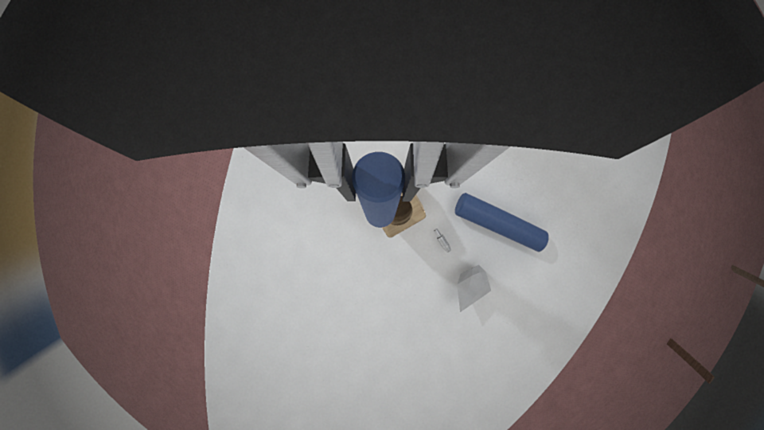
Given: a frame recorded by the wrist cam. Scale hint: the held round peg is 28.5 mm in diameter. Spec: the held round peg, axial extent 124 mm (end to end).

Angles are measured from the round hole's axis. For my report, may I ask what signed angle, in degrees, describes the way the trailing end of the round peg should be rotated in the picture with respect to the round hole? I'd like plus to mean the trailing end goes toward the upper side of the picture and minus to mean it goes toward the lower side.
-20.3°

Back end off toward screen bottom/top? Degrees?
Toward screen top, 20.3°

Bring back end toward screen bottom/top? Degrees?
Toward screen bottom, 20.3°

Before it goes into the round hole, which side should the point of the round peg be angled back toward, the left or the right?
It should be angled back toward the right.

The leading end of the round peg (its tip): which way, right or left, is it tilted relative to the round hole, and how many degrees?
Left, 4.7°

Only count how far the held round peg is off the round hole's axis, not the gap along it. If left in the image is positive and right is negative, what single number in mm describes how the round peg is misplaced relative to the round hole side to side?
+15.9 mm
